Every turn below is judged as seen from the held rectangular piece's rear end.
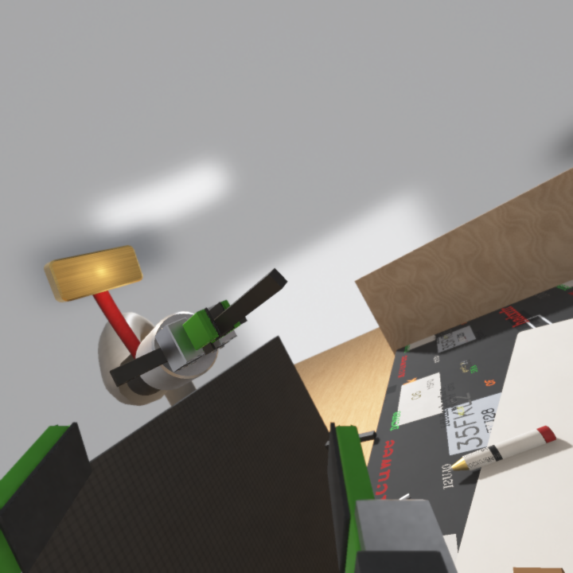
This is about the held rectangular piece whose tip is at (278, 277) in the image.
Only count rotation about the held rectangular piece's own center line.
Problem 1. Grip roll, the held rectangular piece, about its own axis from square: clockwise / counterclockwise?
Clockwise
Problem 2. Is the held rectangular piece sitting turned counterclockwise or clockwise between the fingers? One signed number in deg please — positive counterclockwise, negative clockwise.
-19
